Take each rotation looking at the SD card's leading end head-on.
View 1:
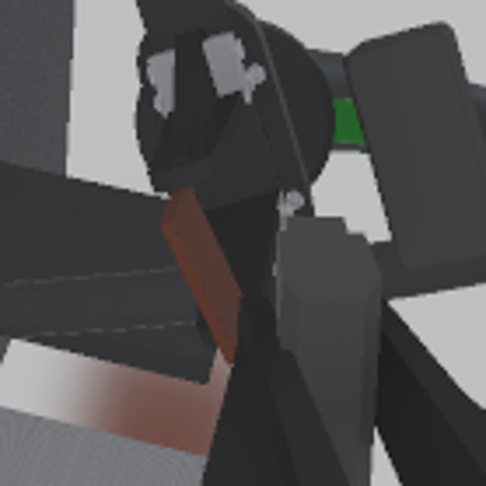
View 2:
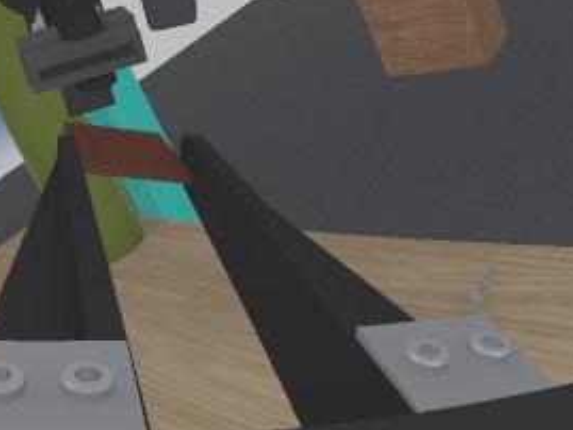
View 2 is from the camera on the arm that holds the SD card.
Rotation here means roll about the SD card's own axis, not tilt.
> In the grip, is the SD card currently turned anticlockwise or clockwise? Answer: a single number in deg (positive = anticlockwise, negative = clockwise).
8
